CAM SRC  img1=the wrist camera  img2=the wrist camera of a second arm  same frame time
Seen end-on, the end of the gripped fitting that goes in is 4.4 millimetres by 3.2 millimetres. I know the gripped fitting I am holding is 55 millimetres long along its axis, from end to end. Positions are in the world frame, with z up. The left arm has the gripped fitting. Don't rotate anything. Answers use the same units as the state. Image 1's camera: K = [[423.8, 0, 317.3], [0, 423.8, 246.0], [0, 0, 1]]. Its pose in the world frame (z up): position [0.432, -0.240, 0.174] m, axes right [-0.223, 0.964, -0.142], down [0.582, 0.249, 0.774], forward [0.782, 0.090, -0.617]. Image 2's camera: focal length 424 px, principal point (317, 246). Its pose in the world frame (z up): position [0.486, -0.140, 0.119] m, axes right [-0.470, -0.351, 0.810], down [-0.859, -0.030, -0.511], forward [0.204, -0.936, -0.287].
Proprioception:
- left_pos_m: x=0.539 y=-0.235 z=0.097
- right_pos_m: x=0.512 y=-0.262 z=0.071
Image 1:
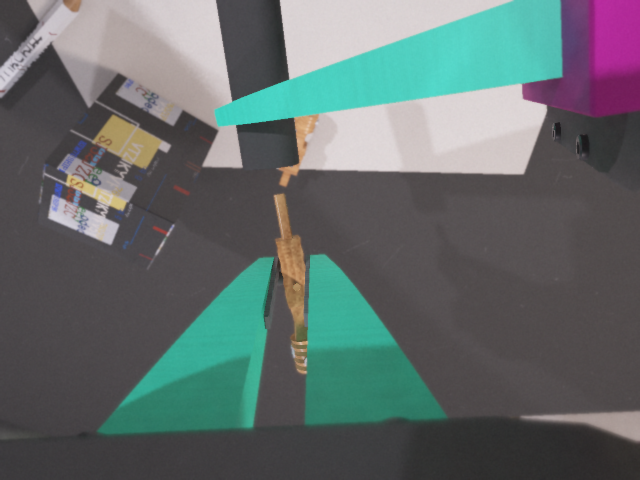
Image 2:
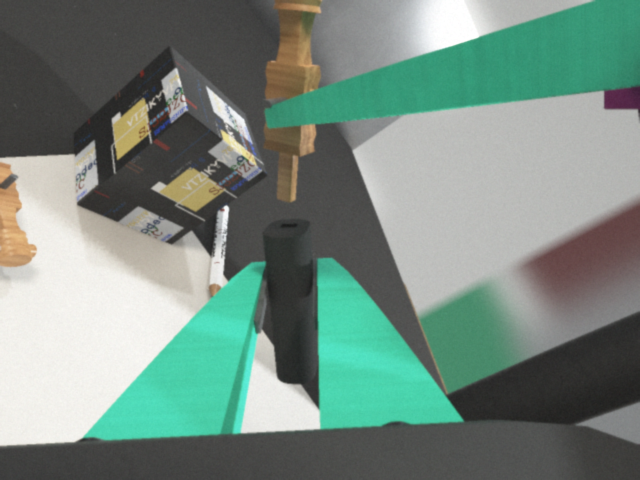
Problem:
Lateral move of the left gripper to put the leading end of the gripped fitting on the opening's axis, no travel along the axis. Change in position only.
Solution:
x=0.001 y=-0.003 z=0.000
